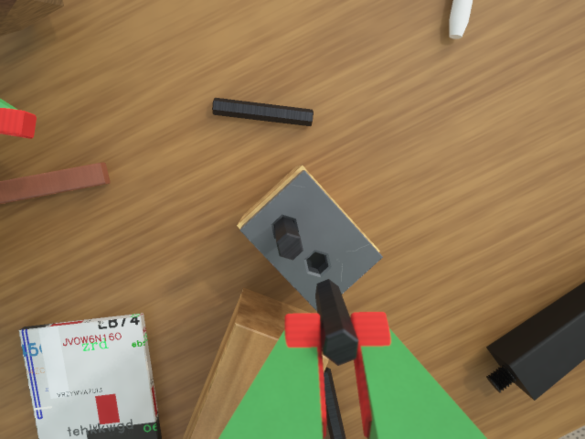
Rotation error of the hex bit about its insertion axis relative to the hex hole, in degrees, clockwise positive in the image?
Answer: +20.0
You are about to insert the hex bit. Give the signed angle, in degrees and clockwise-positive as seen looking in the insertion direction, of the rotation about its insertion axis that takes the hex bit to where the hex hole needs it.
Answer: -20.0°
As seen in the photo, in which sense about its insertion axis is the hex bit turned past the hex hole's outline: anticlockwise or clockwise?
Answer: clockwise
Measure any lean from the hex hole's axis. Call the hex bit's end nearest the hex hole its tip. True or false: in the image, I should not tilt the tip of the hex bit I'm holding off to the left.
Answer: False
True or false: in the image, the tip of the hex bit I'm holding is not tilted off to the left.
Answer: True
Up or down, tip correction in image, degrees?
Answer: Up 1.7°
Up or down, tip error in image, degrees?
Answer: Down 1.7°
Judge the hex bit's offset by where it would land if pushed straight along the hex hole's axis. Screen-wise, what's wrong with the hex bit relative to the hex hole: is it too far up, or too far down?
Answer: It's too far down on the screen.
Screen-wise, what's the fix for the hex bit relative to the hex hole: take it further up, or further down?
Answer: Take it further up on the screen.
